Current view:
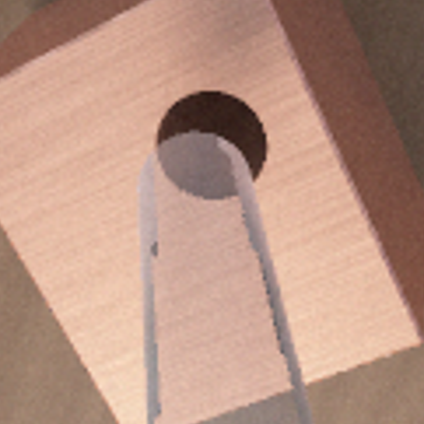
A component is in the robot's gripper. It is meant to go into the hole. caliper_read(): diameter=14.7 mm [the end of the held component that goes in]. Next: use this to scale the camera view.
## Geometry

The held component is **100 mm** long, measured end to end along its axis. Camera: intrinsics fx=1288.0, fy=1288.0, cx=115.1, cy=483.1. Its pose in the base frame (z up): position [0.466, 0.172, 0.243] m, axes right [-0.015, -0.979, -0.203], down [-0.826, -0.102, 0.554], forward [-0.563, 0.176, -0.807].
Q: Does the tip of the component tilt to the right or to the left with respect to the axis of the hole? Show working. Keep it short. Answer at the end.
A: Tip at [194, 185]
50 mm back along its center line: [220, 369]
If it were straight, that would be at [115, 374]
The difference has a component of 94.8 px to the right
At about 10.35 px/mm, that's 94.8 / 10.35 = 9.2 mm
Its tail end leans asin(9.2 / 50) = 11° that way, so its tip points to the left
Answer: left

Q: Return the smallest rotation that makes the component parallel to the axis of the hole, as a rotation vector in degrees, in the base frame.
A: [-12, -1, 0]

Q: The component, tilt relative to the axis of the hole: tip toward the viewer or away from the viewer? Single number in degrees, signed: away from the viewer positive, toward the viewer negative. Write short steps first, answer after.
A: Tip at [194, 185]
50 mm back along its center line: [220, 369]
If it were straight, that would be at [115, 374]
The difference has a component of 40.5 px toward the viewer
At about 8.95 px/mm, that's 40.5 / 8.95 = 4.5 mm
Its tail end leans asin(4.5 / 50) = 5° that way, so its tip points away from the viewer
Answer: 5

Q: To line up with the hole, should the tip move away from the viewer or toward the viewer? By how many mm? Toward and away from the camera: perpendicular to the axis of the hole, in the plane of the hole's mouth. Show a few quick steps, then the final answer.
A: Tip at [194, 185], hole at [211, 146]
Gap along the axis ≈ 14.1 mm
Pushed straight in, it lands at [210, 148]
Its miss has a component of 1.7 px away from the viewer
Scale that way ≈ 7.04 px/mm
Offset = 1.7 / 7.04 = 0.2 mm
Answer: toward, 0.2 mm

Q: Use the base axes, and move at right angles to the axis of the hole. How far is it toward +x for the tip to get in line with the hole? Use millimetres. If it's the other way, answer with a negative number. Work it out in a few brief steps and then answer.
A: Move to the right ≈ 0.1 mm, along [-0.35, -0.94, 0.00]
Move away from the viewer ≈ -0.2 mm, along [-0.94, 0.35, 0.00]
x: 0.1 × -0.35 + -0.2 × -0.94 = 0.2 mm
Answer: 0.2

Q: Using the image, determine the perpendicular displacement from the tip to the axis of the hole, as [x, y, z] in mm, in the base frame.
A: [0.2, -0.2, 0.0]

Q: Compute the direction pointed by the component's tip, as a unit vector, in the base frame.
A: [-0.02, 0.20, -0.98]
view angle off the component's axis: 20°
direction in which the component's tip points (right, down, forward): [0.00, -0.55, 0.84]
